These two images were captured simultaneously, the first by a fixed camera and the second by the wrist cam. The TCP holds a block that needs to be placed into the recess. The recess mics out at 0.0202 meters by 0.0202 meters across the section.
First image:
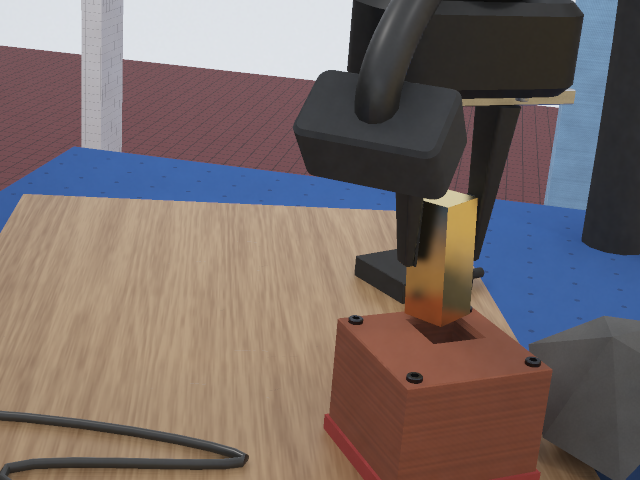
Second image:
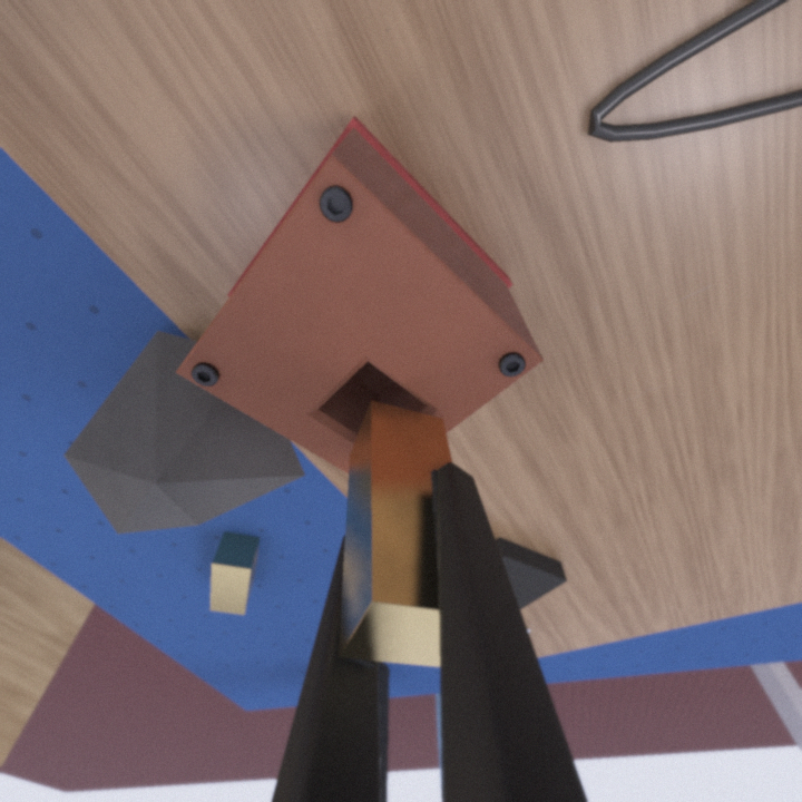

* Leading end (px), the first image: (437, 313)
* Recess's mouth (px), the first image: (445, 328)
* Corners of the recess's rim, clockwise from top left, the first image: (411, 320), (454, 315), (479, 336), (435, 341)
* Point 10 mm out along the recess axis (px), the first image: (448, 305)
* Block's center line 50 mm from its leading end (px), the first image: (443, 197)
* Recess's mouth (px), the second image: (372, 412)
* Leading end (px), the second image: (395, 437)
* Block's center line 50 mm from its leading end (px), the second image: (409, 636)
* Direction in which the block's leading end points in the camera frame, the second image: [-0.06, -0.60, 0.80]
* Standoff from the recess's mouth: 2.7 mm
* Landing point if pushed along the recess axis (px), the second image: (395, 430)
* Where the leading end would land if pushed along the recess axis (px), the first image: (436, 319)
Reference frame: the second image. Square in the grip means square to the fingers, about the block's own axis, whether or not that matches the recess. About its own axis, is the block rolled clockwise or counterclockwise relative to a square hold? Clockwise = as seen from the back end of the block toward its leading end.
Counterclockwise
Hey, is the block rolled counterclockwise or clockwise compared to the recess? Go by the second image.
Counterclockwise
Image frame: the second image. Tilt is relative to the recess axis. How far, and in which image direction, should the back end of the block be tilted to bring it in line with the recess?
3° to the left
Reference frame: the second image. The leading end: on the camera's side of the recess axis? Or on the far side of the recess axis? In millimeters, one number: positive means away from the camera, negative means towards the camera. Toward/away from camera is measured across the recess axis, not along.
5.9
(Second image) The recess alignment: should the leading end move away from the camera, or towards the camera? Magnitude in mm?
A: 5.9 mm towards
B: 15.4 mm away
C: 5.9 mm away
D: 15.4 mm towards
A
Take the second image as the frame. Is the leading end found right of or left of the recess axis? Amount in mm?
Right, 6.2 mm
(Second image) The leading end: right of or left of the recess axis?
Right
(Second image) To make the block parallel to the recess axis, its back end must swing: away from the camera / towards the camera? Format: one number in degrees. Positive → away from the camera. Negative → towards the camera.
1
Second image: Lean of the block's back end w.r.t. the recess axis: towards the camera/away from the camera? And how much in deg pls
Towards, 1°
